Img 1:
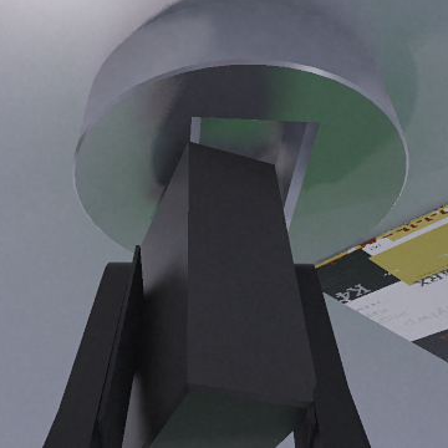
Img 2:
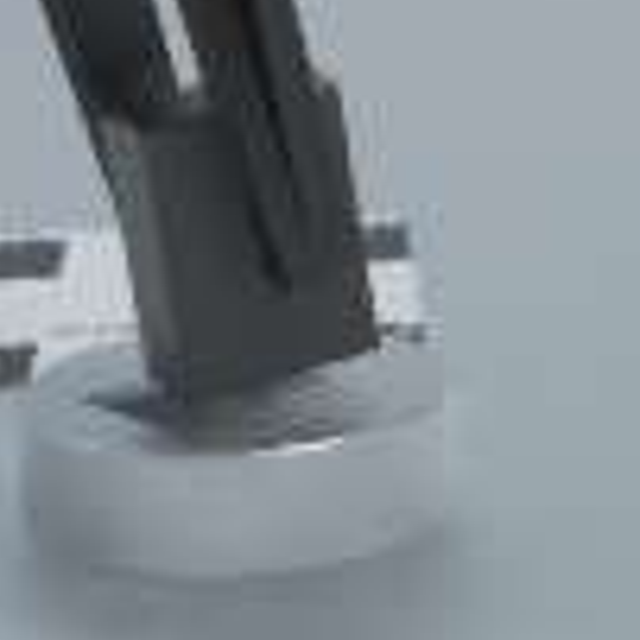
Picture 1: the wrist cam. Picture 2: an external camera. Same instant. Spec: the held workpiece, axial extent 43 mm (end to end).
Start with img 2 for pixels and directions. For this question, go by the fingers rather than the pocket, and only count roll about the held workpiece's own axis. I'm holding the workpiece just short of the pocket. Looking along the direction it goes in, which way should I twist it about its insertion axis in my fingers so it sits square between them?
Counterclockwise

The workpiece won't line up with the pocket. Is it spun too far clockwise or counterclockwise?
It's spun 17° too far clockwise.

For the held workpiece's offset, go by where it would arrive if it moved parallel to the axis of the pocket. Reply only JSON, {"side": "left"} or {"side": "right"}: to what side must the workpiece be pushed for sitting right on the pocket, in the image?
{"side": "left"}

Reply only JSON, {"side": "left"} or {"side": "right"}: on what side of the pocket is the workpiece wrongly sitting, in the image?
{"side": "right"}

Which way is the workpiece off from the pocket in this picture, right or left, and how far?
Right, 6.9 mm

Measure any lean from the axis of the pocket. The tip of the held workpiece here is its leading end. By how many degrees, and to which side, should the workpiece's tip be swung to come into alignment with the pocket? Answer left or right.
6 degrees, left

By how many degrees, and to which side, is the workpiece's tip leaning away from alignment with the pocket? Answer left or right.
6 degrees, right

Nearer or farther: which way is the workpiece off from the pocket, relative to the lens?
Nearer

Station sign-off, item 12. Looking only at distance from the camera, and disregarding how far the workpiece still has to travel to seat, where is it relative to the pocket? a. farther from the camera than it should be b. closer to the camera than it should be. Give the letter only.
b

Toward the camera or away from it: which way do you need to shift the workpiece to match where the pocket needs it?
Away

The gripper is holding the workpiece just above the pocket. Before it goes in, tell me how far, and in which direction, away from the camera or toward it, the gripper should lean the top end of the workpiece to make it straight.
4 degrees, away from the camera

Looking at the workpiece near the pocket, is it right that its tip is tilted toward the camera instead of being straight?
No

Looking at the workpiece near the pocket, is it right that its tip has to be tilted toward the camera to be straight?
Yes
